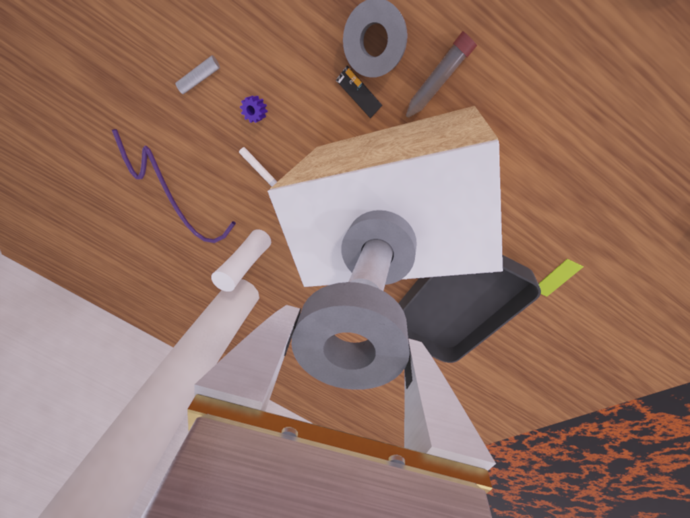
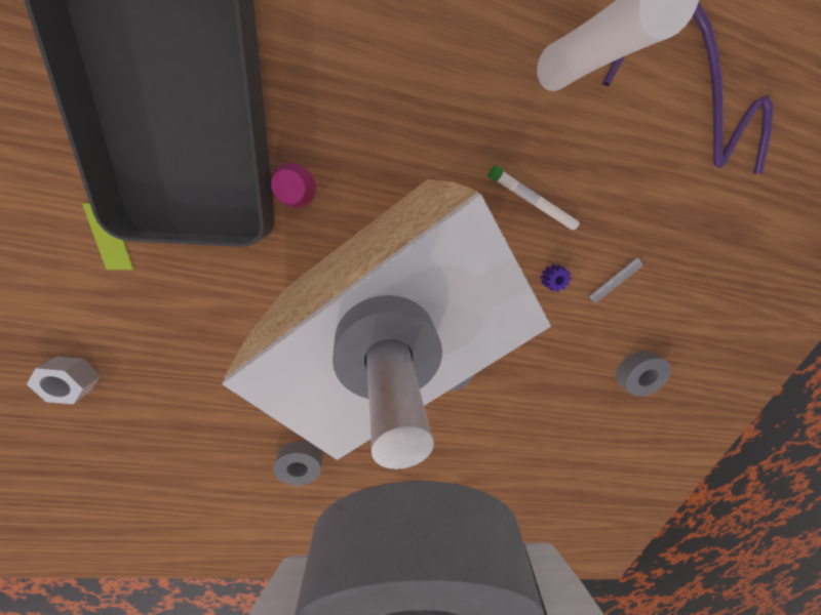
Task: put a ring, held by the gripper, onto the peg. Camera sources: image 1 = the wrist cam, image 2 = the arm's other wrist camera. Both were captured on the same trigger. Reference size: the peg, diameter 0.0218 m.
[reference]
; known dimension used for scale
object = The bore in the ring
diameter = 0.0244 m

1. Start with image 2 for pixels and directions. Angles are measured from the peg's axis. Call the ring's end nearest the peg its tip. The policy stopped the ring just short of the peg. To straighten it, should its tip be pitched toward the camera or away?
Its tip should be pitched away from the camera.
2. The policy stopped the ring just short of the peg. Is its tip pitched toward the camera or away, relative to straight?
Its tip is pitched toward the camera.
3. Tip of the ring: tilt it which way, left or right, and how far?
8° to the left
